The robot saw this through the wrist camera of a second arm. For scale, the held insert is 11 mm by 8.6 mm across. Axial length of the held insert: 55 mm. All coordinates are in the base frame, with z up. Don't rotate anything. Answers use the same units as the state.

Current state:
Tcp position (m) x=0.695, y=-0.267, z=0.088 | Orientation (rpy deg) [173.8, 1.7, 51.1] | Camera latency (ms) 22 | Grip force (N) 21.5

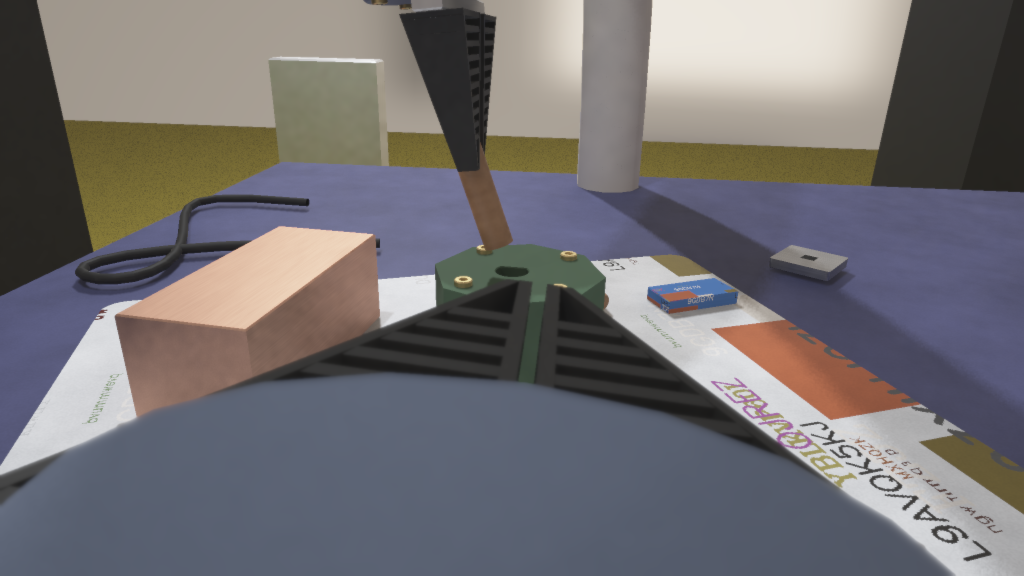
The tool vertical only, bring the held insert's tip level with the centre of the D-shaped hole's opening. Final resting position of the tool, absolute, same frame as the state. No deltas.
x=0.695, y=-0.267, z=0.077
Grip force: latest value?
21.5 N
